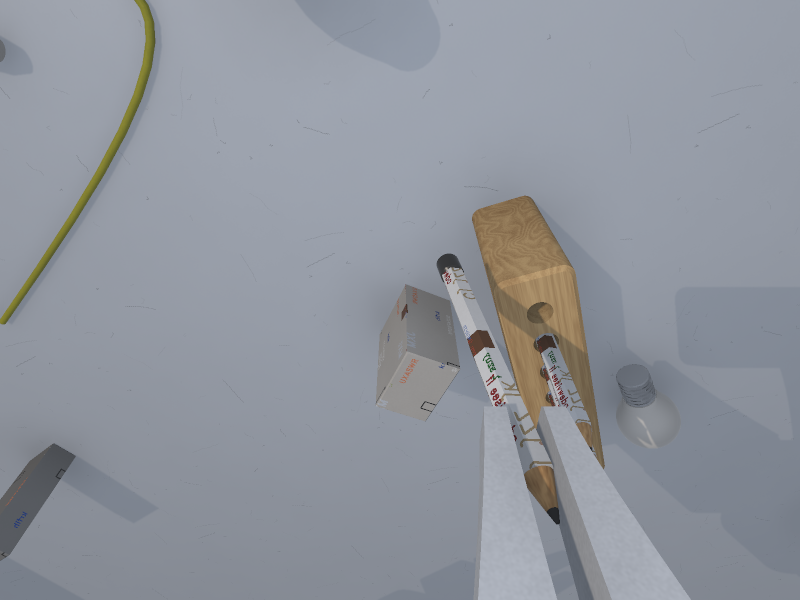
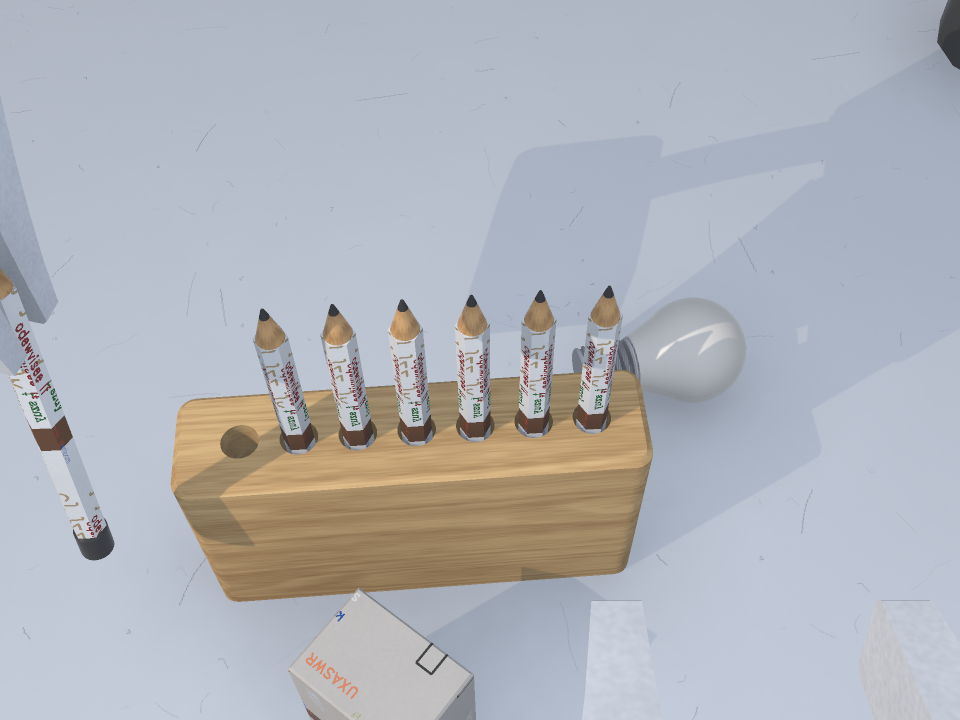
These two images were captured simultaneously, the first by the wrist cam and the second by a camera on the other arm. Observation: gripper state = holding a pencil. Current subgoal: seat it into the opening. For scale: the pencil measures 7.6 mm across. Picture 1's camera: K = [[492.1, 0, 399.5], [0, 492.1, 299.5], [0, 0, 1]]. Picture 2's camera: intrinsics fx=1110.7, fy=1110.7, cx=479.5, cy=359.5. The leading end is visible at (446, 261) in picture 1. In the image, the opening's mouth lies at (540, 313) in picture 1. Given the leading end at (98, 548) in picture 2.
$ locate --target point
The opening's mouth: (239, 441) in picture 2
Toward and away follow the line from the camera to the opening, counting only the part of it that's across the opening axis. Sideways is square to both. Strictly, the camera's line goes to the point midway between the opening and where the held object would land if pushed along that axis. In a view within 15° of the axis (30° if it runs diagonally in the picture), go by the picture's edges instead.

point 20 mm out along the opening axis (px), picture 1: (554, 347)
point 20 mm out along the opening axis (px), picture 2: (223, 398)
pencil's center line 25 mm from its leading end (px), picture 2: (73, 486)
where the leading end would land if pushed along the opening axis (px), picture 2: (99, 549)
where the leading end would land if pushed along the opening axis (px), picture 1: (446, 261)
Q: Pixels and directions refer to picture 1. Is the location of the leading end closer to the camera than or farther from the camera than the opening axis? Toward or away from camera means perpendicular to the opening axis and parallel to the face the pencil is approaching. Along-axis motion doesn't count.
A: closer
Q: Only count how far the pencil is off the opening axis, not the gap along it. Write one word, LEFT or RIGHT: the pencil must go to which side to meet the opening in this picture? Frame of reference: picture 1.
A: RIGHT
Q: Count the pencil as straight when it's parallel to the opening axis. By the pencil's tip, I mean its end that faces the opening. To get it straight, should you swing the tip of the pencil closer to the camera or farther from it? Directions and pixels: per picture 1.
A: farther
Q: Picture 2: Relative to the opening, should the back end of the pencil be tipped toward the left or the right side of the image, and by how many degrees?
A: Toward the left side, 6.3 degrees
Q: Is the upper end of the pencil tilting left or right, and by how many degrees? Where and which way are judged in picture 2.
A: Right, 6.3 degrees
